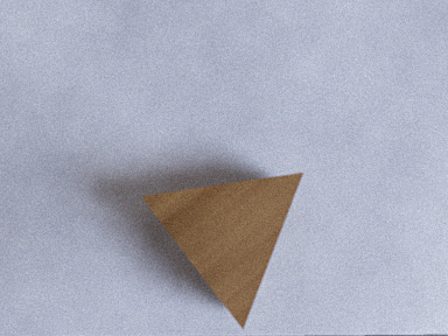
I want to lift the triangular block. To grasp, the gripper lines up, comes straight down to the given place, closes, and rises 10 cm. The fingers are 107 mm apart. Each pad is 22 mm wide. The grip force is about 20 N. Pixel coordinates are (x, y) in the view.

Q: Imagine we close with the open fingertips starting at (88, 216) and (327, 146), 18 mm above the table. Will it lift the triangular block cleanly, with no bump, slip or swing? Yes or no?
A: Yes
